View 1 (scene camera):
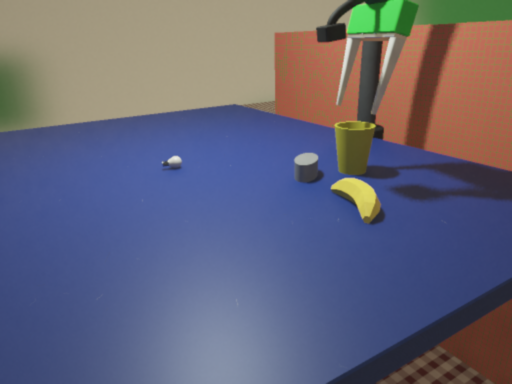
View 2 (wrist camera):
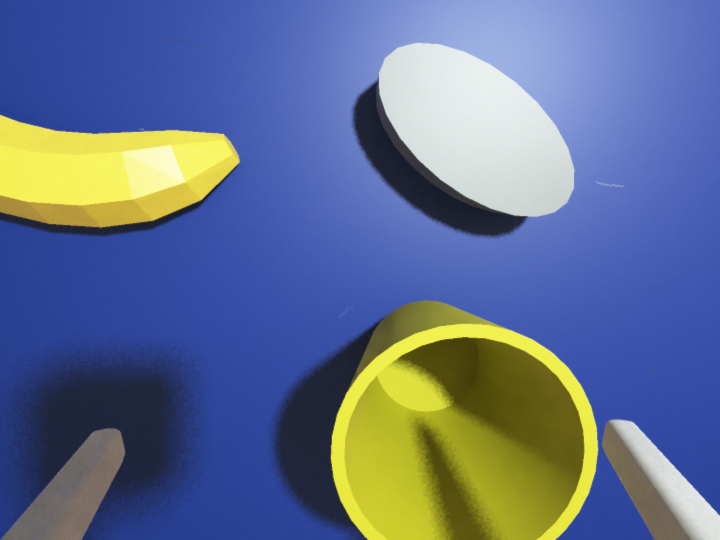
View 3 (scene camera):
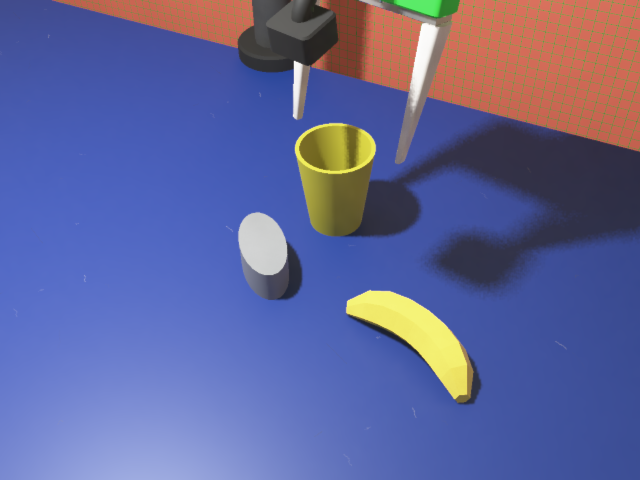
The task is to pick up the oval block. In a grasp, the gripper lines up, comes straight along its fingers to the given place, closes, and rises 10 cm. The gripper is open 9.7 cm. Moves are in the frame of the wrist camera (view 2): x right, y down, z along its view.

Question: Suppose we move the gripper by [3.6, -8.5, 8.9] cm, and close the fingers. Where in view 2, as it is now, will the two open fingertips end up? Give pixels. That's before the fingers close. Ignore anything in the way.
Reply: [327, 130] and [597, 125]

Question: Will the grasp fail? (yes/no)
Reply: no
